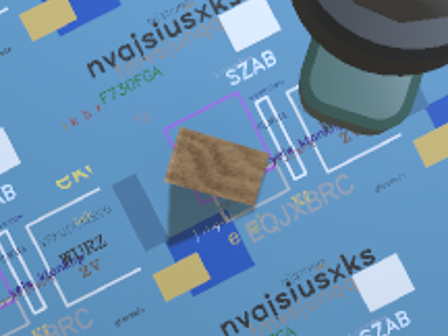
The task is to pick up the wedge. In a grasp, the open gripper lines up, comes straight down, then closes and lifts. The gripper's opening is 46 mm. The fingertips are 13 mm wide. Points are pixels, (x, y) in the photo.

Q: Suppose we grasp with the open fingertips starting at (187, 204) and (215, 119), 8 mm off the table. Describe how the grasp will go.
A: It's held firmly, and lifts cleanly.
